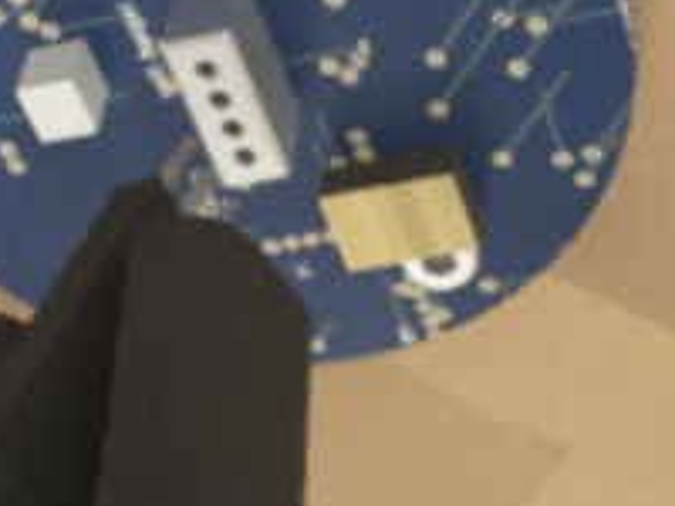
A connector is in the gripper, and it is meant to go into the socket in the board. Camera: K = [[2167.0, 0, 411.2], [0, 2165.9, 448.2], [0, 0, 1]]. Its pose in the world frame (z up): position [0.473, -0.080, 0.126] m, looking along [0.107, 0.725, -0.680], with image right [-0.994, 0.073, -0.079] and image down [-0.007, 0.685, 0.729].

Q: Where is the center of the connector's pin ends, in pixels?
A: [220, 187]
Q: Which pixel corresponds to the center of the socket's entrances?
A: [225, 115]
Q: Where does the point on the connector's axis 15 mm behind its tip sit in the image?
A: [131, 336]
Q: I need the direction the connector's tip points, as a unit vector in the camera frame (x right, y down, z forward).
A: [0.30, -0.69, 0.66]
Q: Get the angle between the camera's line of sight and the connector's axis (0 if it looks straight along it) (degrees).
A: 44.8
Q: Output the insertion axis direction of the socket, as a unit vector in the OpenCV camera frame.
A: [0.08, -0.73, 0.68]
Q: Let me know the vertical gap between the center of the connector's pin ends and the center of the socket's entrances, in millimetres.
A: 8
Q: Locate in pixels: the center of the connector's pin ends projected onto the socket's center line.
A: [208, 191]
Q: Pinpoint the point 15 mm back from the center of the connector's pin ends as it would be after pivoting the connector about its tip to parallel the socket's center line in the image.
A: [186, 346]
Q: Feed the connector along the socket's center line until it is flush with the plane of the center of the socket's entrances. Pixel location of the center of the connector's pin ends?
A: [236, 111]
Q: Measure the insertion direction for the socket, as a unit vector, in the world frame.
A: [0.00, 0.00, -1.00]
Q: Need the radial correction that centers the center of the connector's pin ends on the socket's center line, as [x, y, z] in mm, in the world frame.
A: [0.8, 0.3, 0.0]
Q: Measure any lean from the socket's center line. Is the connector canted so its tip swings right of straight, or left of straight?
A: Right
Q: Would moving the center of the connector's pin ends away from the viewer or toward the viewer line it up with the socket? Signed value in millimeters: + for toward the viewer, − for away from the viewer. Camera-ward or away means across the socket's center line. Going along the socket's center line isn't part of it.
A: -1
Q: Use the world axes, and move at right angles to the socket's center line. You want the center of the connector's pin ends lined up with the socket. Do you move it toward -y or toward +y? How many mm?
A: 0 mm
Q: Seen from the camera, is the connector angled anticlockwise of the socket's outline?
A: Yes
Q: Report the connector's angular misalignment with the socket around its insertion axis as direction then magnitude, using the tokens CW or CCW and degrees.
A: CCW 12.6
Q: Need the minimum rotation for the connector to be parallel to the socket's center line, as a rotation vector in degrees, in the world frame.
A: [-2, -13, 0]
